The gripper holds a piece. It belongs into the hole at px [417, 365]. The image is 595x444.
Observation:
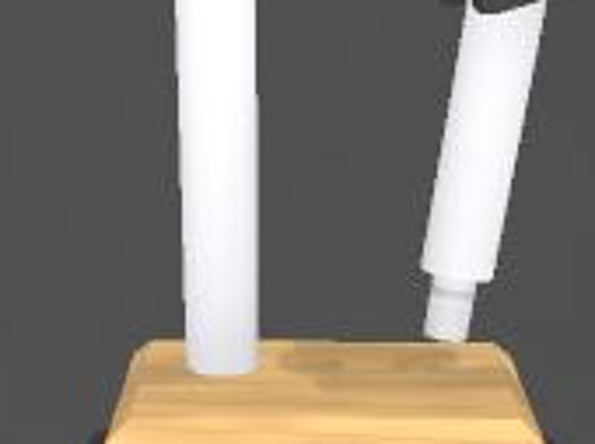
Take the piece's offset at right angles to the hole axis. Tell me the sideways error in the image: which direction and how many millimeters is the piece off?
Right, 3.0 mm
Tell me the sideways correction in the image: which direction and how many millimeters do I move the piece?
Left, 3.0 mm
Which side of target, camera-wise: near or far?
Far.
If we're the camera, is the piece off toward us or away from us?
away from us
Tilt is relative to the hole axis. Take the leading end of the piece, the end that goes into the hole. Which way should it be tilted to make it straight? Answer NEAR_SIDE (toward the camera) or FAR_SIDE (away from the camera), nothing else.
FAR_SIDE
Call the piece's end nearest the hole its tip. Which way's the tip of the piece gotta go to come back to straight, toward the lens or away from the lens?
Away
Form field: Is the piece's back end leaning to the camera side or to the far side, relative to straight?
The back end leans 6.2° to the far side.
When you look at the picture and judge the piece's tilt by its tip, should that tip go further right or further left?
The tip should go further right.
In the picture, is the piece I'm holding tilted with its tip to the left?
Yes
